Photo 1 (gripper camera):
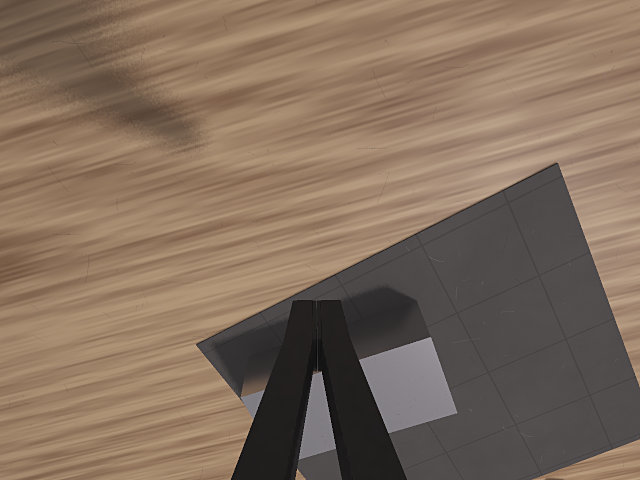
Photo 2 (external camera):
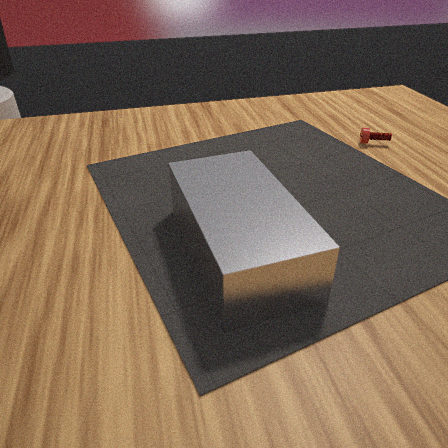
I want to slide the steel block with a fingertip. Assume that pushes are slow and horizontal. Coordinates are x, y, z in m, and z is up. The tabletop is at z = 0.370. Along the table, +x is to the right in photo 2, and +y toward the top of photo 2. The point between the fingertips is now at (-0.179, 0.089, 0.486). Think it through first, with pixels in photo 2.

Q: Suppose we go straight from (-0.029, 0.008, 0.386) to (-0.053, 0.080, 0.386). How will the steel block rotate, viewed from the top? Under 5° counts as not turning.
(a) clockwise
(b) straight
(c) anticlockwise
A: Center of mass: (239, 225)
Path: (326, 364) to (258, 257)
Looking along the push, its line passes 0.002 m right of the center of mass.
That leaves almost no lever to turn it.
Answer: b
